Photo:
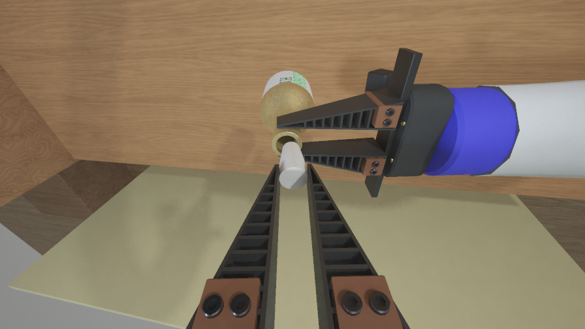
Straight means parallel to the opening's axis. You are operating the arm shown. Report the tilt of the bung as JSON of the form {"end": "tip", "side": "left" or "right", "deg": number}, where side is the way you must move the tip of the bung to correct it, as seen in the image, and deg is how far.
{"end": "tip", "side": "right", "deg": 2}
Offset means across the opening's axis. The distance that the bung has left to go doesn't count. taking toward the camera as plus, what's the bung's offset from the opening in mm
+3 mm
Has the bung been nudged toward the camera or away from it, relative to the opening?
Toward it
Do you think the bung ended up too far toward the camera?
Yes
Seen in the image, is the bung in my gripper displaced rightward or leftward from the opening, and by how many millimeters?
Rightward, 3 mm
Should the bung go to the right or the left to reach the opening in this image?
The left
